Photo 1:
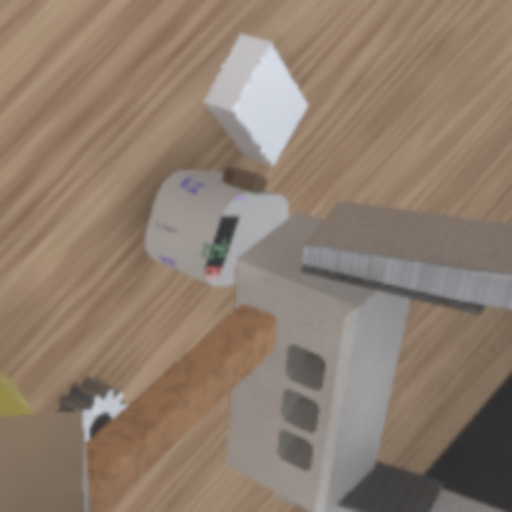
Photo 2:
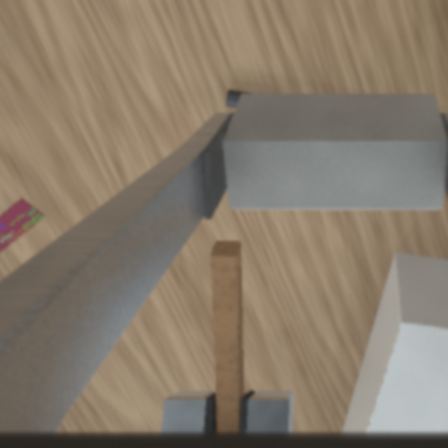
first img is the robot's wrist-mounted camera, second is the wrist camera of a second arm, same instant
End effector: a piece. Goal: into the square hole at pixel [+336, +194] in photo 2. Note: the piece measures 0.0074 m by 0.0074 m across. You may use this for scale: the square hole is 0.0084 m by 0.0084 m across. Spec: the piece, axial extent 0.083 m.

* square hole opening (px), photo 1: (299, 411)
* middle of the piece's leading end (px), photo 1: (256, 328)
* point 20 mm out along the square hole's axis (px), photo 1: (236, 468)
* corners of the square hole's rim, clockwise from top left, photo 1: (283, 386), (320, 403), (315, 435), (280, 418)
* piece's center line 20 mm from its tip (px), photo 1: (186, 392)
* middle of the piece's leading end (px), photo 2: (226, 248)
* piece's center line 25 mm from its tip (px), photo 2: (228, 324)
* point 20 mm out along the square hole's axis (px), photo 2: (337, 256)
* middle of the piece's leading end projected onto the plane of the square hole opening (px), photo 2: (220, 195)
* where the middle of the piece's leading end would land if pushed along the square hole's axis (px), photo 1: (317, 278)

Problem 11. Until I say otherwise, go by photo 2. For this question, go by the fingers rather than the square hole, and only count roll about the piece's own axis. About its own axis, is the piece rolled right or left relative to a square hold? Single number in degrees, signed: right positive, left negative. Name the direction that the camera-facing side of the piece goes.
0

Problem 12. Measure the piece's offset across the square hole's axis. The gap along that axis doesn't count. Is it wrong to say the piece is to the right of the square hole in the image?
Yes

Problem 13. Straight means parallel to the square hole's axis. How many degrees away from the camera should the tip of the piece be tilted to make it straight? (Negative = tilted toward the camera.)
-4°

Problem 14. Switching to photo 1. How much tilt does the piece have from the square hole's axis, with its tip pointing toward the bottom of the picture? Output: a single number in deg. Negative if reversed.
-3

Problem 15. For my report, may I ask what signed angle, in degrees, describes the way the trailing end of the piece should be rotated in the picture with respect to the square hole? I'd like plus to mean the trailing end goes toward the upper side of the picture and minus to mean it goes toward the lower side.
+3°

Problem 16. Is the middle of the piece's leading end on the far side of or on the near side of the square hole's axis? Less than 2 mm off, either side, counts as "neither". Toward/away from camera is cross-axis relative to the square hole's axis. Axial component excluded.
near side

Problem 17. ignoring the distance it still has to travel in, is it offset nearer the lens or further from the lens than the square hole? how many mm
nearer the lens, 25 mm
